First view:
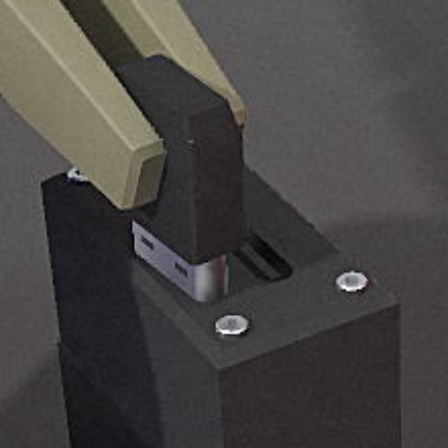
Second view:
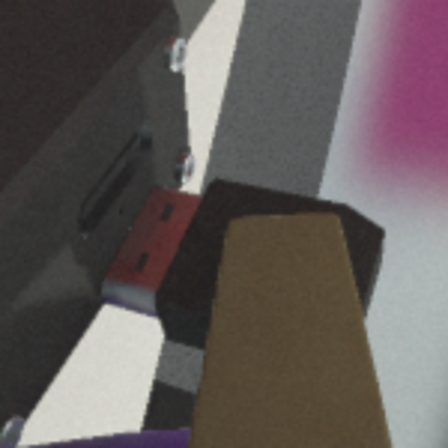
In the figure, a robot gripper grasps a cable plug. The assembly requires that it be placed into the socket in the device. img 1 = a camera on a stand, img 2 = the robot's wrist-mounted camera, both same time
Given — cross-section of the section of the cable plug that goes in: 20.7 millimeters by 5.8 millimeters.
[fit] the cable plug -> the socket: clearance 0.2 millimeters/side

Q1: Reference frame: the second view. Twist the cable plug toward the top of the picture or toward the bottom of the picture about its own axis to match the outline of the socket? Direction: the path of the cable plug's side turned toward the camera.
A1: Up
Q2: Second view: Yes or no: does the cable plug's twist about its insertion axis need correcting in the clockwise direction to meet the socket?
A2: Yes
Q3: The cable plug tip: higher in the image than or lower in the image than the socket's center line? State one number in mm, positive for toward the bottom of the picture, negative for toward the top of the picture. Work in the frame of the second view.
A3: 8.3
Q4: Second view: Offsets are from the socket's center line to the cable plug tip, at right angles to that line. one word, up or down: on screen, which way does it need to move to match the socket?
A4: up
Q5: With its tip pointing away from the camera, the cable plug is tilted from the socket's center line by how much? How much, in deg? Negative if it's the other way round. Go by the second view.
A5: 0
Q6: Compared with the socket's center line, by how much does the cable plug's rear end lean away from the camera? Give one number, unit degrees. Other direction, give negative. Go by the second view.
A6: 0
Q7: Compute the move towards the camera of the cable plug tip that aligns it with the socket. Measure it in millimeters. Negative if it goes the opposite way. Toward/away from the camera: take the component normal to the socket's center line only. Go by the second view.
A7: 9.5
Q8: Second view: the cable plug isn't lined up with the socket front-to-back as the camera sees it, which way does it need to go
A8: forward, toward the camera
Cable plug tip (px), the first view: (180, 270)
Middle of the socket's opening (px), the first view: (250, 249)
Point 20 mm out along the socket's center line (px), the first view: (244, 144)
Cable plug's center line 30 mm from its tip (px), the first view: (173, 110)
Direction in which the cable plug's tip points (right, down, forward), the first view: [-0.10, 0.81, 0.58]
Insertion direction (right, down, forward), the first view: [-0.06, 0.82, 0.57]
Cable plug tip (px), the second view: (132, 242)
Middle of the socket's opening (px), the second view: (118, 176)
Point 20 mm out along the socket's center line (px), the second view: (259, 212)
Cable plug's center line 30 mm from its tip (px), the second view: (336, 290)
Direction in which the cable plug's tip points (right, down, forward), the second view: [-0.92, -0.16, 0.36]
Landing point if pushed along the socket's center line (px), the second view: (129, 242)
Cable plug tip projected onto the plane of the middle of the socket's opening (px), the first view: (180, 273)
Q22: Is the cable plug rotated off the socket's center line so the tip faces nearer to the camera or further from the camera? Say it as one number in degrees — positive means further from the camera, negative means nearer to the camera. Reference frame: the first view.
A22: 1
